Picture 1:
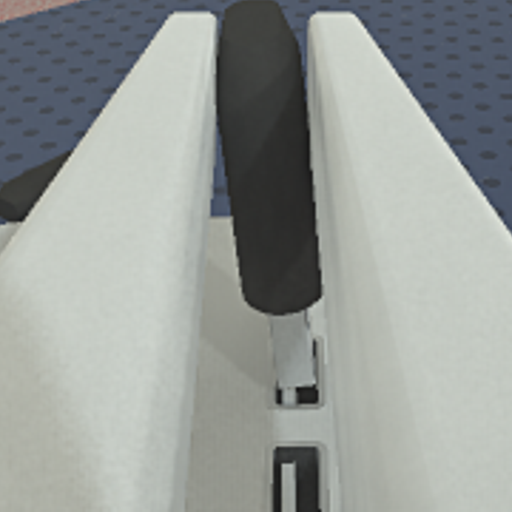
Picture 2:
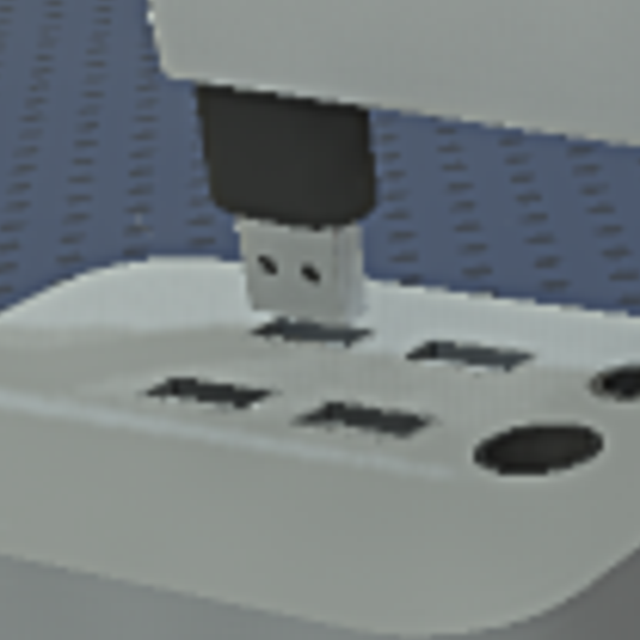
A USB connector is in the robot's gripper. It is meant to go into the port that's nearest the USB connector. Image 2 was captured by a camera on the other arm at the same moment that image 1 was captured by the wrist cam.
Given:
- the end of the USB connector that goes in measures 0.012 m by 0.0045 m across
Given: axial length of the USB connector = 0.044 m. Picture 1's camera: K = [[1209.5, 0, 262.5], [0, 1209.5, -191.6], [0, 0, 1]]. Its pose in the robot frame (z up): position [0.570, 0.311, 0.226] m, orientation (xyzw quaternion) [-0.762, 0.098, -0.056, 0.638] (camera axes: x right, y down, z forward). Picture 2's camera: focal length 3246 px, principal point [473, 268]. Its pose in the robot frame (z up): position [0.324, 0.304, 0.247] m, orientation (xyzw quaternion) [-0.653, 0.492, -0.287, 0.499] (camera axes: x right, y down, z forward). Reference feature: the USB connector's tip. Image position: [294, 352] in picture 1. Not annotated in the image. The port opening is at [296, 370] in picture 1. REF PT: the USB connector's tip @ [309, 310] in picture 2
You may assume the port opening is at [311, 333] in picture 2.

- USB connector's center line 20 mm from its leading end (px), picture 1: [276, 209]
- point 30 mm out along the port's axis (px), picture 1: [287, 141]
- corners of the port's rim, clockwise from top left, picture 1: [276, 339], [316, 338], [318, 404], [274, 405]
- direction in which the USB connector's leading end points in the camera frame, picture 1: [0.12, 0.96, 0.25]
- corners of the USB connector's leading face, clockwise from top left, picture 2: [248, 309], [274, 291], [370, 311], [344, 330]
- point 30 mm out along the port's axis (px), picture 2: [270, 51]
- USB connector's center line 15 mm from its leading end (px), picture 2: [291, 176]
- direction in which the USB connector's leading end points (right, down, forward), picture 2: [0.09, 0.89, 0.44]
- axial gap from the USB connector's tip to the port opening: 3 mm
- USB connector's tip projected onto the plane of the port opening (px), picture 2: [312, 333]
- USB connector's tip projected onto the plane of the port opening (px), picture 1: [295, 371]
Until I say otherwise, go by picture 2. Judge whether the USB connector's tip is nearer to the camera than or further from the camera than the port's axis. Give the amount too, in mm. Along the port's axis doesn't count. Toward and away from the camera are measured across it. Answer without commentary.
0 mm
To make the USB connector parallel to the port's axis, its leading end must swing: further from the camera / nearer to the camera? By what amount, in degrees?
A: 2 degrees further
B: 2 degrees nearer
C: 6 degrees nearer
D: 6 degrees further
C
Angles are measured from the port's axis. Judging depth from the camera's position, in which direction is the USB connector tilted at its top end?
Toward the camera's position
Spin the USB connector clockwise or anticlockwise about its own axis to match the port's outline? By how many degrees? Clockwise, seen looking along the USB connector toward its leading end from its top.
2 degrees clockwise
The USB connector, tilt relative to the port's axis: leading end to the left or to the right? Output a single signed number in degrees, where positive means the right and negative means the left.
-1
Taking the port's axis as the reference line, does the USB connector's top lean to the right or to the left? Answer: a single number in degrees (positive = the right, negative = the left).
+1
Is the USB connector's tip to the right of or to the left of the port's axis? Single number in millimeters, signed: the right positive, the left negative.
0
